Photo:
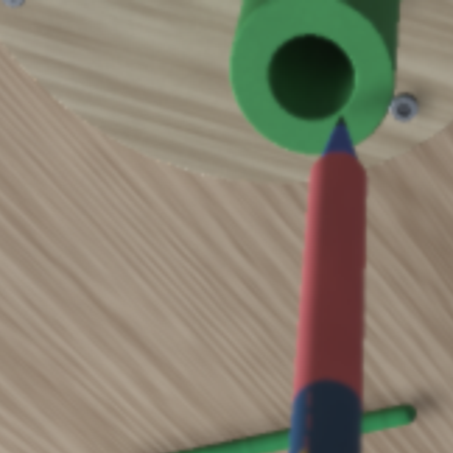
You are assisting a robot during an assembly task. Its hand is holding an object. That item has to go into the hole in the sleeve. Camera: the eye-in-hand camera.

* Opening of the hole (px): [312, 78]
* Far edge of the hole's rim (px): [307, 119]
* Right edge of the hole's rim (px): [355, 85]
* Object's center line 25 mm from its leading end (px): [337, 209]
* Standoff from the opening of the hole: 1.2 mm
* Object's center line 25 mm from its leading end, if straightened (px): [331, 213]
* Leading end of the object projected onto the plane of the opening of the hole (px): [341, 113]
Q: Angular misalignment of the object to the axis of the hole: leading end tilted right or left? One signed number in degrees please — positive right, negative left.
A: -1.6
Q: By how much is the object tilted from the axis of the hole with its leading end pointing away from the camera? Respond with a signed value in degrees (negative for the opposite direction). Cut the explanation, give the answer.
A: 1.5
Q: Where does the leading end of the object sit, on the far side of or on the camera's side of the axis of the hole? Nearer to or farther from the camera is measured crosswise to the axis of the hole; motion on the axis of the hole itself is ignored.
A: Far side
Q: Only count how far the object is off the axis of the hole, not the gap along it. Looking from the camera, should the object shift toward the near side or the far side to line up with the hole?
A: Near side
